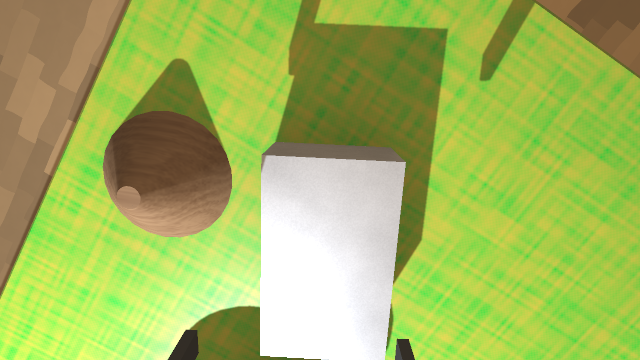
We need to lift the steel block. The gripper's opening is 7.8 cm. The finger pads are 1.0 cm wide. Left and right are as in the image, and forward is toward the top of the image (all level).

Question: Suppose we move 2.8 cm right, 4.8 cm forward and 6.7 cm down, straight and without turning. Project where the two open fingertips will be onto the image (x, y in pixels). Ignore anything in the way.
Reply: (287, 182) and (430, 187)

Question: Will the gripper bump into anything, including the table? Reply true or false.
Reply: true

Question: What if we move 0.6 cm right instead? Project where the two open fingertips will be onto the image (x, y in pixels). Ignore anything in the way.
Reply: (213, 340) and (409, 348)

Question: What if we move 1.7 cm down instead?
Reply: (213, 312) and (388, 320)

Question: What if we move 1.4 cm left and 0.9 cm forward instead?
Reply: (162, 318) and (360, 327)

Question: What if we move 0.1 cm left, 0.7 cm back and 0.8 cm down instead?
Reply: (204, 340) and (388, 348)
